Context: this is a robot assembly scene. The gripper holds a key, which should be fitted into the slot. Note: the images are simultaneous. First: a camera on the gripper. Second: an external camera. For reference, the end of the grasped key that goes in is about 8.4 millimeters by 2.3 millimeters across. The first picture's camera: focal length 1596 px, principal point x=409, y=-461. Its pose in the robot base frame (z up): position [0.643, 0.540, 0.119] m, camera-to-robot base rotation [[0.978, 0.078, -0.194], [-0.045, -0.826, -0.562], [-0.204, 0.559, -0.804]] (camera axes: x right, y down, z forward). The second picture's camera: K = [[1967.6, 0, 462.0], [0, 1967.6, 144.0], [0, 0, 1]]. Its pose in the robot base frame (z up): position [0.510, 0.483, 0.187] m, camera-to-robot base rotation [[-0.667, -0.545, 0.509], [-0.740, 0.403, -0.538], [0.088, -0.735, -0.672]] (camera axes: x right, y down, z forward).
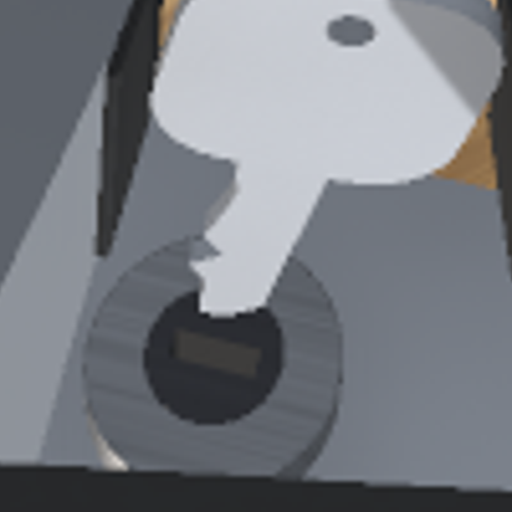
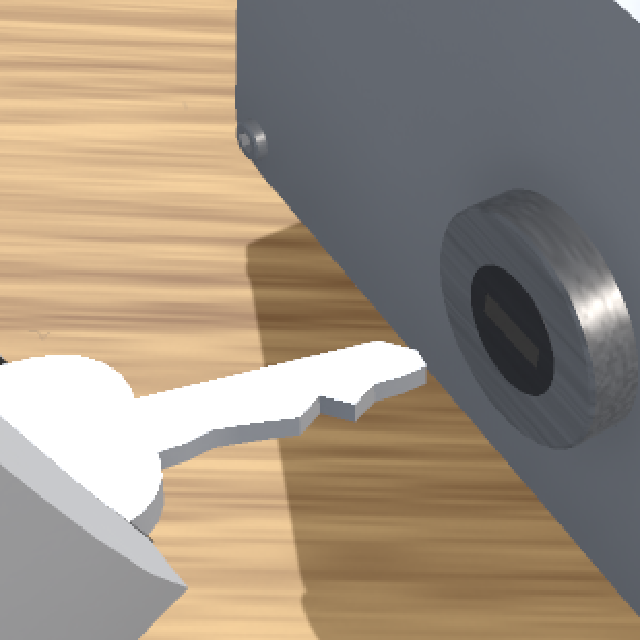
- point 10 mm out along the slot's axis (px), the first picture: x=215, y=301
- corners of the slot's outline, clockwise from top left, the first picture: x=176, y=328, x=261, y=349, x=253, y=378, x=167, y=356
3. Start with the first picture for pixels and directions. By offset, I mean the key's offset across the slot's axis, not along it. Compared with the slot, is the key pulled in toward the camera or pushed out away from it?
Pulled in
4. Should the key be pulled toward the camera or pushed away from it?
pushed
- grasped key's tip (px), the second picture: x=421, y=367
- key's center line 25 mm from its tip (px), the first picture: x=276, y=171
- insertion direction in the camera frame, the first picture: [-0.08, 0.81, 0.58]
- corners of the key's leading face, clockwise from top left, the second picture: x=417, y=350, x=426, y=365, x=426, y=383, x=417, y=368
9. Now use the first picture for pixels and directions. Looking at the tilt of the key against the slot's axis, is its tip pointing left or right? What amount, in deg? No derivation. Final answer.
13° left
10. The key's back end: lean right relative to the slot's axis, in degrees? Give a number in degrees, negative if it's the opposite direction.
13
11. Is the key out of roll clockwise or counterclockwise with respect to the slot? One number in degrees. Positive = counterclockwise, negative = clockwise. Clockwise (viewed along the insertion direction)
11
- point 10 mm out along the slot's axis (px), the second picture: x=430, y=368
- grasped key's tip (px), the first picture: x=214, y=302
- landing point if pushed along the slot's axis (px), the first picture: x=213, y=360
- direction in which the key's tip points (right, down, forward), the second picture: [0.93, -0.19, 0.32]
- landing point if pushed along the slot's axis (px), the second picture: x=511, y=325
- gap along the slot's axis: 11 mm
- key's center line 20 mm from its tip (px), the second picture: x=227, y=415
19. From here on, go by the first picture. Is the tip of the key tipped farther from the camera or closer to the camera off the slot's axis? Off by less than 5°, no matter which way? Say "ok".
ok
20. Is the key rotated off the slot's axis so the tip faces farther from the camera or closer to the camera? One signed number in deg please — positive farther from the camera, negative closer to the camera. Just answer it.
4
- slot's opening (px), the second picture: x=511, y=330
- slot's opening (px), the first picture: x=214, y=353
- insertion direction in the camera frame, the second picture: [0.82, -0.33, 0.47]
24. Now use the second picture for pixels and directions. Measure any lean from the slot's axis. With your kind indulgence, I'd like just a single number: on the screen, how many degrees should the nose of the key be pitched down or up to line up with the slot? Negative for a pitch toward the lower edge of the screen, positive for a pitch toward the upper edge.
+11°
